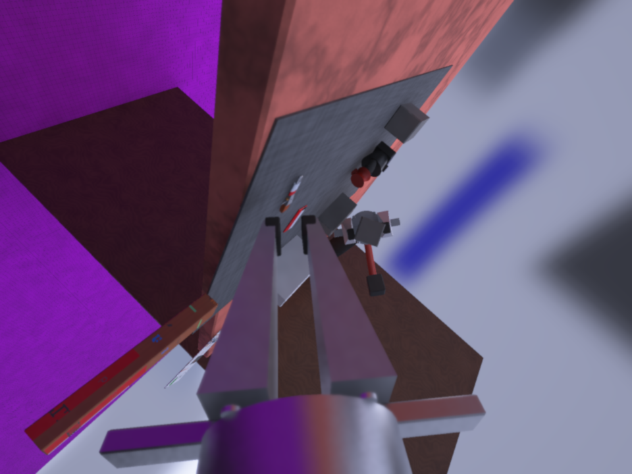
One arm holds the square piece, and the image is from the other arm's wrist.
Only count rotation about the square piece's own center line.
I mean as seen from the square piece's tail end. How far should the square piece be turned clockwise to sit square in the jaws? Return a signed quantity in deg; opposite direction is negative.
29.8

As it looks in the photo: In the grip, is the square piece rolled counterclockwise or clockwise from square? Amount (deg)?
clockwise, 29.8°

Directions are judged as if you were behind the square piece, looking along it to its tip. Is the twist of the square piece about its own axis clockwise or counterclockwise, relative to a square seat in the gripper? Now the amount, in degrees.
counterclockwise, 29.8°
